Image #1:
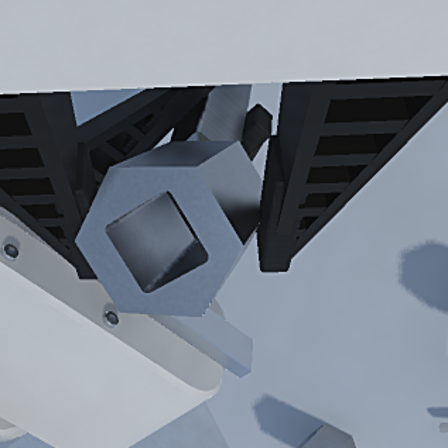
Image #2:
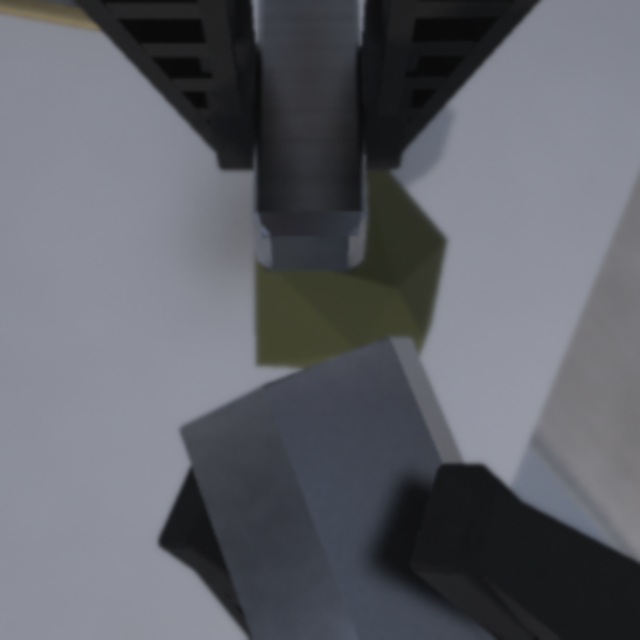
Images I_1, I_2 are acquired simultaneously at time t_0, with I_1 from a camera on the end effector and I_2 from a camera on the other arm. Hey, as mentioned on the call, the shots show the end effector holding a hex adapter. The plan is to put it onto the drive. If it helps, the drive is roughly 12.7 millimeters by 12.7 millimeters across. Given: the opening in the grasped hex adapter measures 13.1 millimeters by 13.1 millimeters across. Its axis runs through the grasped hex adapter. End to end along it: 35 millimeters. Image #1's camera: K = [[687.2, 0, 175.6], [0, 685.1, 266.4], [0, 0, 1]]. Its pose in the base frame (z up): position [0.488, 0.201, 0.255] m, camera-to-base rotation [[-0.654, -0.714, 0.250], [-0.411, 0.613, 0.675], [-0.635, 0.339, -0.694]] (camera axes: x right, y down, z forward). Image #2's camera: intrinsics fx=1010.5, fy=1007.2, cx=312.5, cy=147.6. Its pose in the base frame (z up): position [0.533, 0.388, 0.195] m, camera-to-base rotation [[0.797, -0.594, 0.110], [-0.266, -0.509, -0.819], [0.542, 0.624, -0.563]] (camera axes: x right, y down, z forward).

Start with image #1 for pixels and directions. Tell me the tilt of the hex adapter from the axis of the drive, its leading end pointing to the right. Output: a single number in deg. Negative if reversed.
+11
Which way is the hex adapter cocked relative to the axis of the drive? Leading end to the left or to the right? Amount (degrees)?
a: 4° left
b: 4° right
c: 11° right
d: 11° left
c
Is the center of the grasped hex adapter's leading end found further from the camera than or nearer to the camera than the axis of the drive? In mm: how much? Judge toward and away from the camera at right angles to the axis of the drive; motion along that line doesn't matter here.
Nearer, 2.6 mm
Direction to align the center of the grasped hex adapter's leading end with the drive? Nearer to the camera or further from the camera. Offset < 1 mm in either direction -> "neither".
Further
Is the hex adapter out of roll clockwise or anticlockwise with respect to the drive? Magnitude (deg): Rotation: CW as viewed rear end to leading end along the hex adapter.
Clockwise, 12°
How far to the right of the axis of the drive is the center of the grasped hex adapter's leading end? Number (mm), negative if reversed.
+3.0
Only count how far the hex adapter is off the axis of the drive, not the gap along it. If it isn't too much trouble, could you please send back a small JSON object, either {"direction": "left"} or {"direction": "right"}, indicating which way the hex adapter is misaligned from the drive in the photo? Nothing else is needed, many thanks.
{"direction": "right"}
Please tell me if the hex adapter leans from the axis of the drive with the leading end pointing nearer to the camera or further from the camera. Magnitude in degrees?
Further, 24°
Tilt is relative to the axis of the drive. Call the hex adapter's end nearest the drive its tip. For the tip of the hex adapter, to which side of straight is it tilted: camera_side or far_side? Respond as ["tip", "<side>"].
["tip", "far_side"]
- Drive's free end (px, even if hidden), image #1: (199, 169)
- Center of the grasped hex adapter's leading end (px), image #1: (206, 200)
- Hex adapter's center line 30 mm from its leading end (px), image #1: (165, 235)
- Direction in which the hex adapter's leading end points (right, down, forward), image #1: [0.27, -0.29, 0.92]
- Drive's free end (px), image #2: (310, 253)
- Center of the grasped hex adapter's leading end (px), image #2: (299, 379)
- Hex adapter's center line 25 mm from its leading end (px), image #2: (389, 609)
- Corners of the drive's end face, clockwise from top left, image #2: (261, 233), (358, 232), (354, 273), (265, 273)
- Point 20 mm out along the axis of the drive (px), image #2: (311, 429)
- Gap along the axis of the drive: 13.4 mm
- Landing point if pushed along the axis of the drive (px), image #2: (299, 268)
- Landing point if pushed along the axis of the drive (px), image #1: (214, 163)
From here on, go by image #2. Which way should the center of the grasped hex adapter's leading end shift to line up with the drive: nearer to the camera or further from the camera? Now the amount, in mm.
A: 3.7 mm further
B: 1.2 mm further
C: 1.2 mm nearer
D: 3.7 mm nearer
D
